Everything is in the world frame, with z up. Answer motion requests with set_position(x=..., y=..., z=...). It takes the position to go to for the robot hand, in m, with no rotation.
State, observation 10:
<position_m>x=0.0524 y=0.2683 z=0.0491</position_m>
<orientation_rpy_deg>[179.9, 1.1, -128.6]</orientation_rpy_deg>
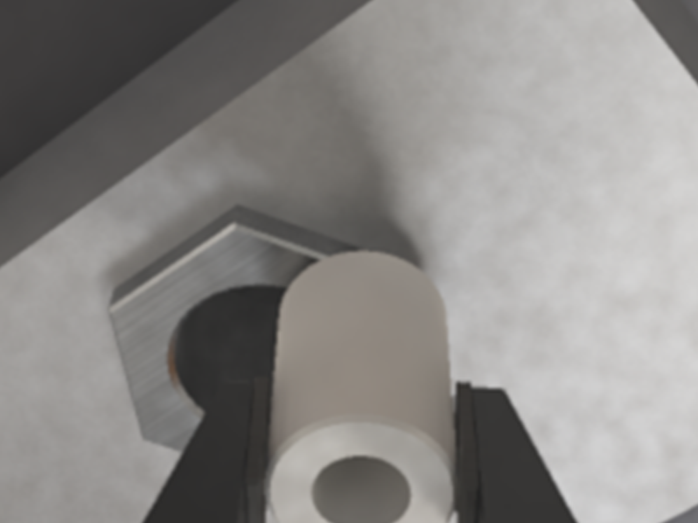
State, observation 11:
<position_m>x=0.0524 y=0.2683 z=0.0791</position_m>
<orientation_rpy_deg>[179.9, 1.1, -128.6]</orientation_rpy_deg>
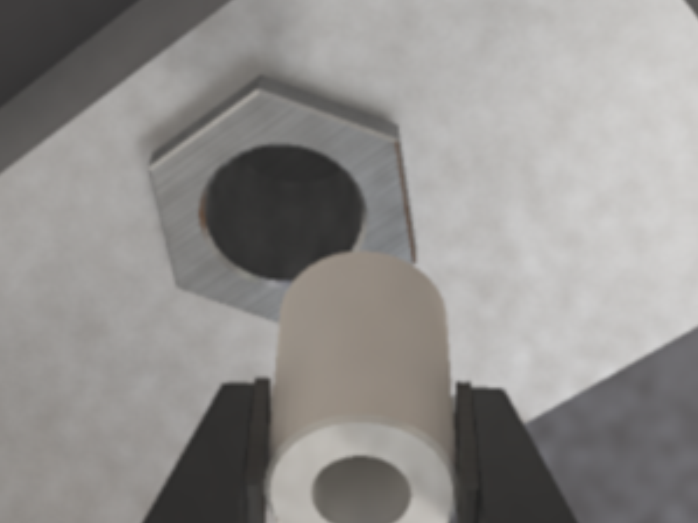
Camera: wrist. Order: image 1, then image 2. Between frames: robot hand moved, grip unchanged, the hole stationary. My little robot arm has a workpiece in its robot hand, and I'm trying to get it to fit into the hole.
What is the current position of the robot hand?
x=0.0524 y=0.2683 z=0.0791

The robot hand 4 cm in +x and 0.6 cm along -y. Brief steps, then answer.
Now at x=0.0524 y=0.2683 z=0.0791
Move by x=0.0400 y=-0.0060 z=0.0000
x: 0.0524 + 0.0400 = 0.0924
y: 0.2683 - 0.0060 = 0.2623
z: 0.0791 + 0.0000 = 0.0791
Answer: set_position(x=0.0924, y=0.2623, z=0.0791)
